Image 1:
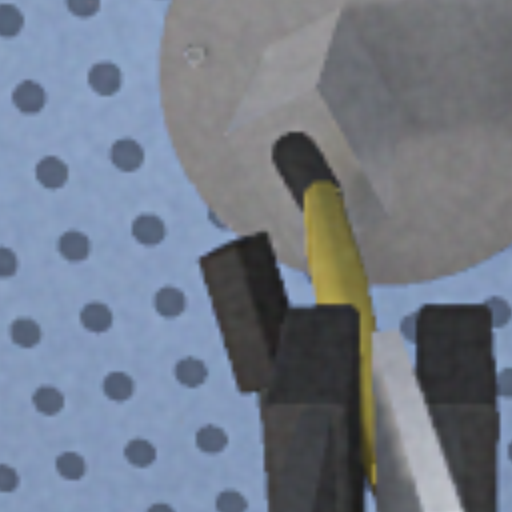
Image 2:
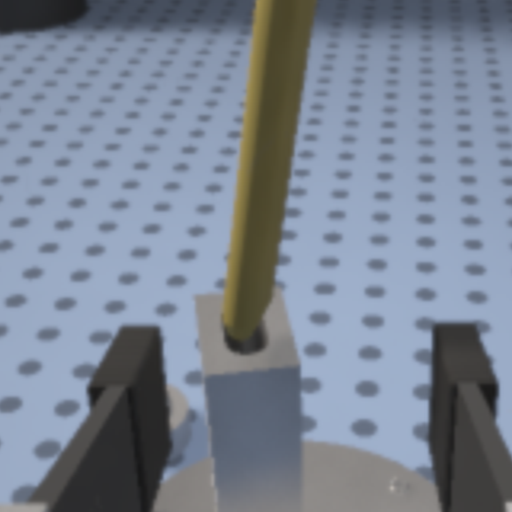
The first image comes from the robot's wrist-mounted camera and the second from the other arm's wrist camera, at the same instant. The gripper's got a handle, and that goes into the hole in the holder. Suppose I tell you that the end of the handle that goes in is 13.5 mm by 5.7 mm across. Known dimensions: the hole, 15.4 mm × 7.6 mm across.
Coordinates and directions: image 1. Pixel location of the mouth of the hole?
(307, 175)

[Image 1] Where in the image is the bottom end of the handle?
(322, 217)

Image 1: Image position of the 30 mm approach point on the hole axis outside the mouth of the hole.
(290, 239)

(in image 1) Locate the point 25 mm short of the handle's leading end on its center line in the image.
(332, 260)

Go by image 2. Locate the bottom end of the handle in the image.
(245, 327)

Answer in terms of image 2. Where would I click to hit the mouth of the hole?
(244, 328)

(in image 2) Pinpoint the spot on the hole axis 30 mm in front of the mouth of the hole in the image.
(234, 171)

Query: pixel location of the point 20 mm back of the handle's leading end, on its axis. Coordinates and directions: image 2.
(258, 220)

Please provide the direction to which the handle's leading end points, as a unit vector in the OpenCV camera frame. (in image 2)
[-0.15, 0.79, 0.59]

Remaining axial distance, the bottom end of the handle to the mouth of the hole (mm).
4.5 mm

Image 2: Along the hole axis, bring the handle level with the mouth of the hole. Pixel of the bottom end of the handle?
(246, 348)

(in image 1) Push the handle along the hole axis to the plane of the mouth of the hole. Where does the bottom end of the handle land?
(324, 208)

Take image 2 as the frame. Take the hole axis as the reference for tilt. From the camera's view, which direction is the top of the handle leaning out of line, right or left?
Right

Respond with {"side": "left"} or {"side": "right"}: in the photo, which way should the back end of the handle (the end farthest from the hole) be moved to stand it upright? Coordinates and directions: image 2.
{"side": "left"}

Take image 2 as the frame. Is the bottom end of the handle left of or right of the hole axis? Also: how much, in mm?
0.1 mm right

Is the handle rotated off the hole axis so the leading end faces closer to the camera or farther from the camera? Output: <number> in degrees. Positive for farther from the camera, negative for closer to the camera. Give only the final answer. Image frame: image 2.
-1

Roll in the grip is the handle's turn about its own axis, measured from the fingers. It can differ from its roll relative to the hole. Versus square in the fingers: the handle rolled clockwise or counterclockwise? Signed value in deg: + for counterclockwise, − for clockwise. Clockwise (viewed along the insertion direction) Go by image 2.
0

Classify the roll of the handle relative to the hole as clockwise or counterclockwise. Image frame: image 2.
Clockwise

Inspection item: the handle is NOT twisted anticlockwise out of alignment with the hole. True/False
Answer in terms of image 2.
True

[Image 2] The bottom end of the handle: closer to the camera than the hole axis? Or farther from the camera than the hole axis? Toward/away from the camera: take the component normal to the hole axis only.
Closer

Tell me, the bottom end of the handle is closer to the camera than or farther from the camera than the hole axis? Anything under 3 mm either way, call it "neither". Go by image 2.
Closer

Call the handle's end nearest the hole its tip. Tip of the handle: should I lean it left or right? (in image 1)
Right.

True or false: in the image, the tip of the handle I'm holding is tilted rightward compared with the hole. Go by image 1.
False

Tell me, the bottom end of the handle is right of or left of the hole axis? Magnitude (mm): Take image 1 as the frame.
3.8 mm right

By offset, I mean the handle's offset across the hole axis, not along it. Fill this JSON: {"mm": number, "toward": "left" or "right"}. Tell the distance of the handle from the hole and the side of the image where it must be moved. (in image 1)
{"mm": 3.8, "toward": "left"}

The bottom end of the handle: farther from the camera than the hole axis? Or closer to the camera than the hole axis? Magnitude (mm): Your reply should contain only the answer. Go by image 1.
4.6 mm farther
